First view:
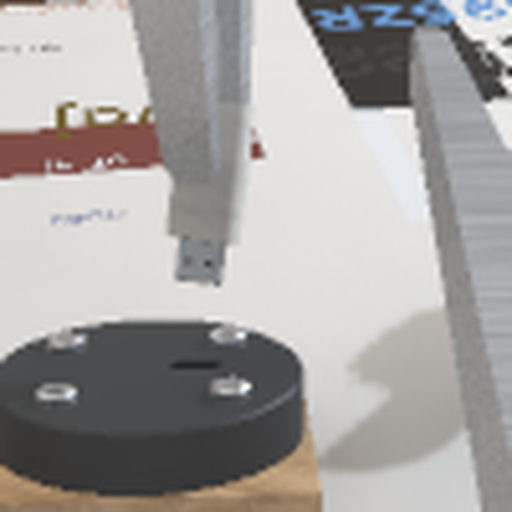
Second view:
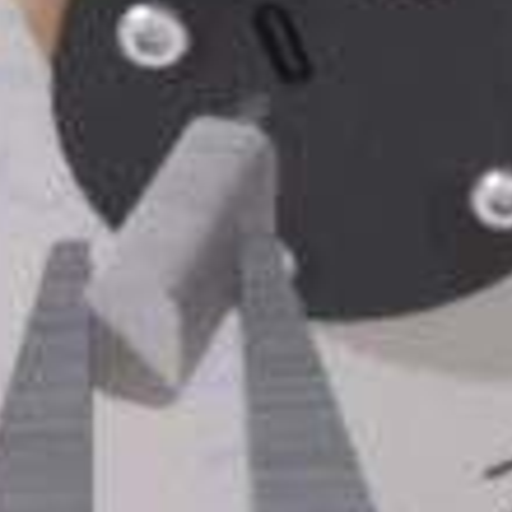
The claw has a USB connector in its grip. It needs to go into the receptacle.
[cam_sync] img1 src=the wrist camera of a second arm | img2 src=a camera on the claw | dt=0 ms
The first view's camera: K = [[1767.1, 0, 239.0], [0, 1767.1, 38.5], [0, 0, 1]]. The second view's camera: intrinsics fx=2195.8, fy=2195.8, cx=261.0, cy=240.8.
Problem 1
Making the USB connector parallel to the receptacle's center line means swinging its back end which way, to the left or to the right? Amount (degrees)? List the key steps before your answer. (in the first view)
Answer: Leading end at [198, 282]
20 mm back along its center line: [212, 160]
If it were straight, that would be at [194, 163]
The difference has a component of 17.7 px to the right
At about 6.14 px/mm, that's 17.7 / 6.14 = 2.9 mm
Its back end leans asin(2.9 / 20) = 8° that way, so its leading end points to the left
Final answer: Left, 8 degrees

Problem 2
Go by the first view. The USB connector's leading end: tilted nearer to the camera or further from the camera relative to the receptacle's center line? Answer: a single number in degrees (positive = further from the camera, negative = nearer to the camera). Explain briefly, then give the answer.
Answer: If it were straight, the USB connector would be seen about 72° from end-on
It's seen about 86° from end-on
Its back end leans 86 - 72 = 14° further from the camera, so its leading end points nearer to the camera
Final answer: -14

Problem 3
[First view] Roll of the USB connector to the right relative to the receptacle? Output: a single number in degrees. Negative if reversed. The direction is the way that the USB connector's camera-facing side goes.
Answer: -21

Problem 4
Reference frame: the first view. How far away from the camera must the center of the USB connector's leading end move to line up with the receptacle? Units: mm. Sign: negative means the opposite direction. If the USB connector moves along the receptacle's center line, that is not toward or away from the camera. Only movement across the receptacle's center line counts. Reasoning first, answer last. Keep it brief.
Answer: The first view: leading end at [198, 282], receptacle at [195, 365]
The second view: leading end at [260, 134], receptacle at [282, 46]
Let g be the gap along the axis, d the offset away from the first view's camera, and s the offset to the right in the first view
s ≈ 0.8 mm
In the first view it looks 13.2 mm out along the axis: 0.94 g + 0.35 d = 13.2
In the second view it looks -1.4 mm across the axis (right is positive): -0.91 d - 0.41 s = -1.4
Solving: g = 13.6 mm, d = 1.2 mm
Final answer: -1.2
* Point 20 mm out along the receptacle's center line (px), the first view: [192, 247]
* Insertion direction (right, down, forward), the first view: [0.02, 0.98, 0.17]
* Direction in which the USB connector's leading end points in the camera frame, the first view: [-0.11, 0.99, -0.07]
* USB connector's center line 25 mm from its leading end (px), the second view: [154, 306]
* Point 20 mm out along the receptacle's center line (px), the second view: [273, 183]
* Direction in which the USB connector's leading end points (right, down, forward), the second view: [0.32, -0.56, 0.77]
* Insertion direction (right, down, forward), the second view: [0.05, -0.63, 0.78]
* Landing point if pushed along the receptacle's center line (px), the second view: [267, 43]
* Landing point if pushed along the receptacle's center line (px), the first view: [200, 362]
